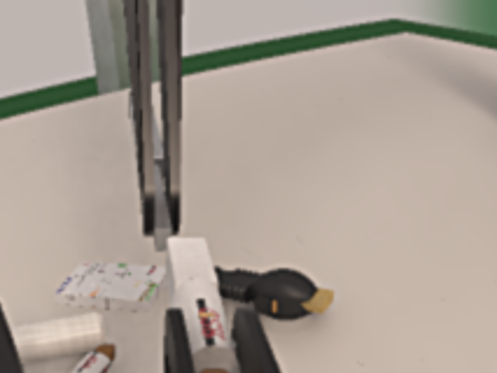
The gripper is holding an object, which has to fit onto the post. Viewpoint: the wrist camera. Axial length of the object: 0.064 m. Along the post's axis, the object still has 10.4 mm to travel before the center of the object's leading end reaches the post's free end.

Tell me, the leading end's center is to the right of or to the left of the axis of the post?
Right

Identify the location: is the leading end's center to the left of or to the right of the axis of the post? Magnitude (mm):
Right, 4 mm

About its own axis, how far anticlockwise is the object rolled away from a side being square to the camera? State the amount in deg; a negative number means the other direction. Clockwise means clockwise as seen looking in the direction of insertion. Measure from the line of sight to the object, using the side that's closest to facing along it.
-13

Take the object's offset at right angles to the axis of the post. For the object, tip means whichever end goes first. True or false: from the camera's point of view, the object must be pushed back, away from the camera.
False

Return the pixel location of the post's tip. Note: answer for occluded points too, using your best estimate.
(163, 240)

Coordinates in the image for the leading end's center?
(185, 259)

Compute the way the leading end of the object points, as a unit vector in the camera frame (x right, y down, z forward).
[-0.01, -0.43, 0.90]

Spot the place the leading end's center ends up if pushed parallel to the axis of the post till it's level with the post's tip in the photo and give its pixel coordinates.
(181, 241)
